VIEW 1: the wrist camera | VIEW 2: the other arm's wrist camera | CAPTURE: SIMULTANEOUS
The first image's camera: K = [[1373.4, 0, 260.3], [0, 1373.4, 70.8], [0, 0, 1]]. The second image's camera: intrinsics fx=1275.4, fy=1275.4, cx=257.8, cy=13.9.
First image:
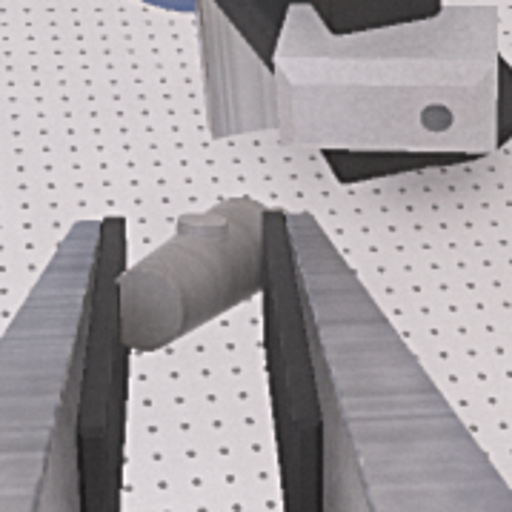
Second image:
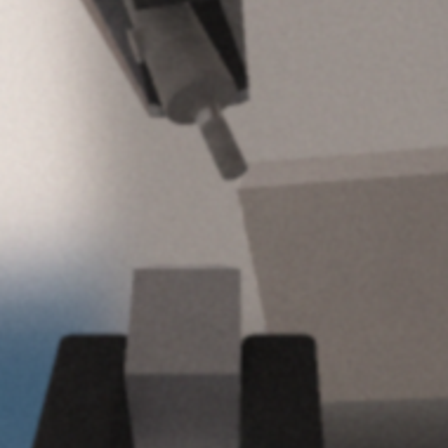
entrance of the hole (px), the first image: (436, 118)
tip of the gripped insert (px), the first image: (278, 221)
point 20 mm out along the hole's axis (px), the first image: (426, 219)
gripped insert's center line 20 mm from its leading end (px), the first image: (212, 264)
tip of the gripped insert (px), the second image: (235, 172)
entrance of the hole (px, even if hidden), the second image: (195, 342)
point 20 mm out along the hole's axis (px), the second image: (200, 218)
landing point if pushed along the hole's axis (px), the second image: (233, 264)
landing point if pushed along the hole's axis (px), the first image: (296, 151)
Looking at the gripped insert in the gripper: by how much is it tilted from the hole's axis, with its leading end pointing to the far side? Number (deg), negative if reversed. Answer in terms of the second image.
9
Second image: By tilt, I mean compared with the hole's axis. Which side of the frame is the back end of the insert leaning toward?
Left
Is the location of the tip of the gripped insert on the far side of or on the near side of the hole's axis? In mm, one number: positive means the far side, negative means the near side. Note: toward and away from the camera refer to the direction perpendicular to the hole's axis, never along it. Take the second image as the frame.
-16.9
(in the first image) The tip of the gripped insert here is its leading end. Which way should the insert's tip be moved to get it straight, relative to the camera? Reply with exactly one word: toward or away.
toward
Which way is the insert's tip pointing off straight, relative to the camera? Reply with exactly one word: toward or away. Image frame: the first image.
away
